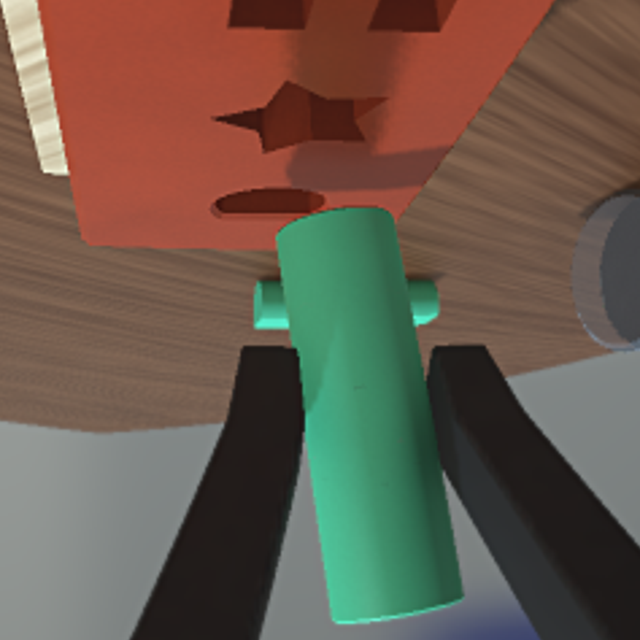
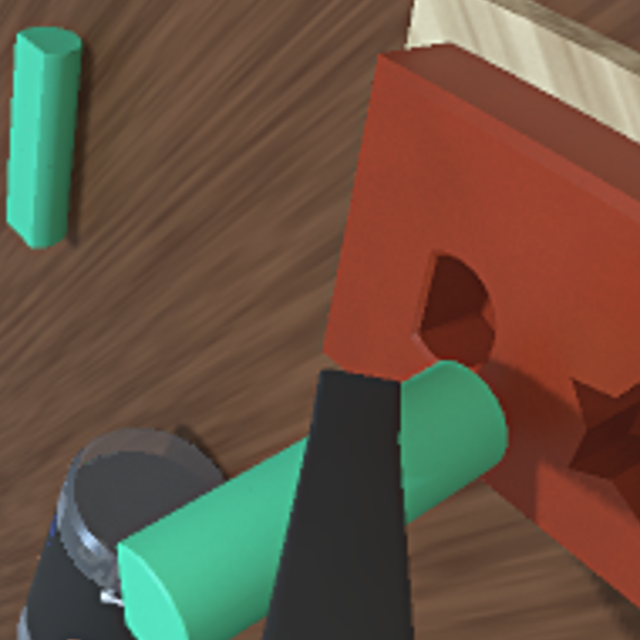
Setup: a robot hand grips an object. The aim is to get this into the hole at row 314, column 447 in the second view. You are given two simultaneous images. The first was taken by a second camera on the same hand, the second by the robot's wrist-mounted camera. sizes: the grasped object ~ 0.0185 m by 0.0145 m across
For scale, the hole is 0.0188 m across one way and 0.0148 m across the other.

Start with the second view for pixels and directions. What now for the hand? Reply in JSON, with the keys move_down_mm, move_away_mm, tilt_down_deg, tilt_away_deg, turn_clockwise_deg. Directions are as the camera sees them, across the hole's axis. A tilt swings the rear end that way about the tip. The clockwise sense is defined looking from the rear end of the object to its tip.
{"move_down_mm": -15.3, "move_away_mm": 2.4, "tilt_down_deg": -5, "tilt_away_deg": -4, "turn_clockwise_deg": 3}
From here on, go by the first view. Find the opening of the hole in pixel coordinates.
[270, 208]
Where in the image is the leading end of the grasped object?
[334, 226]
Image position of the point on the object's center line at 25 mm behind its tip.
[361, 382]
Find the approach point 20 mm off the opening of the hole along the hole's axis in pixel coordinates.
[274, 322]
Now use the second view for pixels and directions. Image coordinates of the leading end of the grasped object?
[463, 414]
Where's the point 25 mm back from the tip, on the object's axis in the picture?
[343, 488]
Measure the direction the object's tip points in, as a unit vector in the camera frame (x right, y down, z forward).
[0.75, -0.39, 0.53]
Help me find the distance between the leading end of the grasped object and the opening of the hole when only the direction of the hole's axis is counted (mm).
8
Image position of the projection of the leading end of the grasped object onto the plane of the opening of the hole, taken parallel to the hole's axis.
[495, 399]
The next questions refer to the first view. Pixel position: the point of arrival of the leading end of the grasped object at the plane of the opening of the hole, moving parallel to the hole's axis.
[331, 181]
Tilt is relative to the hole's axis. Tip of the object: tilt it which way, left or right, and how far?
6° to the right
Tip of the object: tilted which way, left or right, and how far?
6° to the left
